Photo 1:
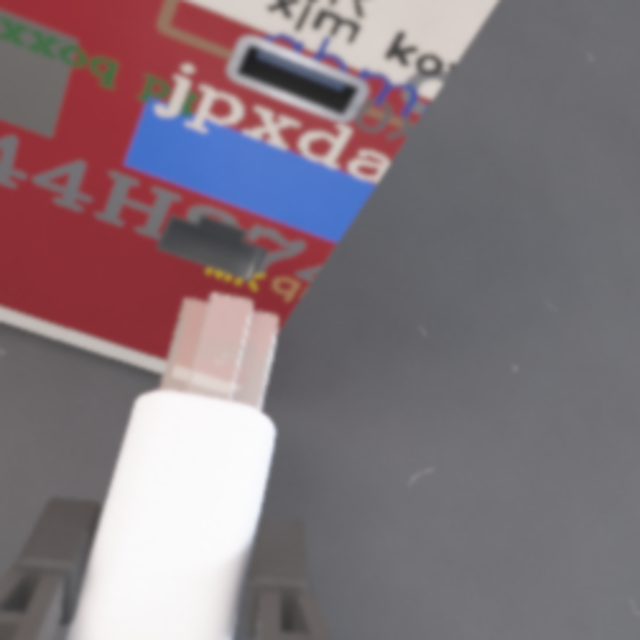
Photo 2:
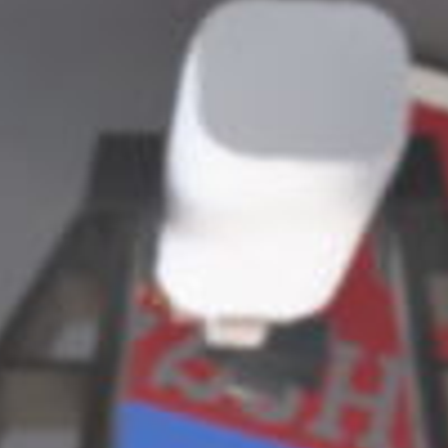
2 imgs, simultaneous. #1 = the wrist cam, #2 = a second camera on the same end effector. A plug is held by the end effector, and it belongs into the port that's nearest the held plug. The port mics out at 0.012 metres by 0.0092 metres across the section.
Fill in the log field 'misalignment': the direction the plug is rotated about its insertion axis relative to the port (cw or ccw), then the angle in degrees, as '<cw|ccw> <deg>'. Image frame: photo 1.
ccw 14.7
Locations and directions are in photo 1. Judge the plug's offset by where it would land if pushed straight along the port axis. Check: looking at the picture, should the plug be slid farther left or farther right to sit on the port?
Farther left
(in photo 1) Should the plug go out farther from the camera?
No
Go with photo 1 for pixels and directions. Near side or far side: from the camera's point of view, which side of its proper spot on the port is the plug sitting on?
Far side
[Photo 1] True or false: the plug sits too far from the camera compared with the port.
True
